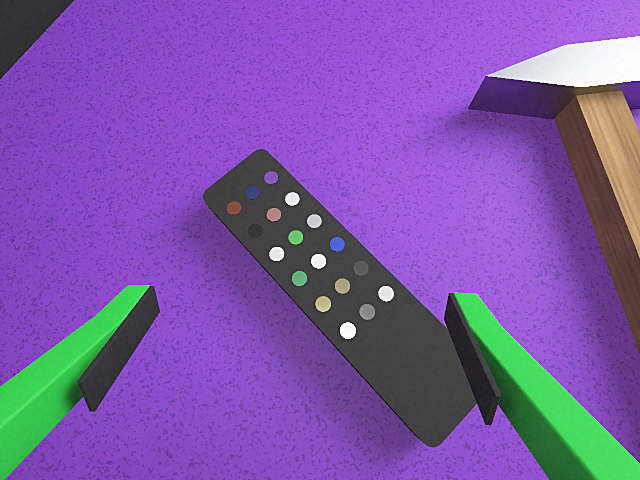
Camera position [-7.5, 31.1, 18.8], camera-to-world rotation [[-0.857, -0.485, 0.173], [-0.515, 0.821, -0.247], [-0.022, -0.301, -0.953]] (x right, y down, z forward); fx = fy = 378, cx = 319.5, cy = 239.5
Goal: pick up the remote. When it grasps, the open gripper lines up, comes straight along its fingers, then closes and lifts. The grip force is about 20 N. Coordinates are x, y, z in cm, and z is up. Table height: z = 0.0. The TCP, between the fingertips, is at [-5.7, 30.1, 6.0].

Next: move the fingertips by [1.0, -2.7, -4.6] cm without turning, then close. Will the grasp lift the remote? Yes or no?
No
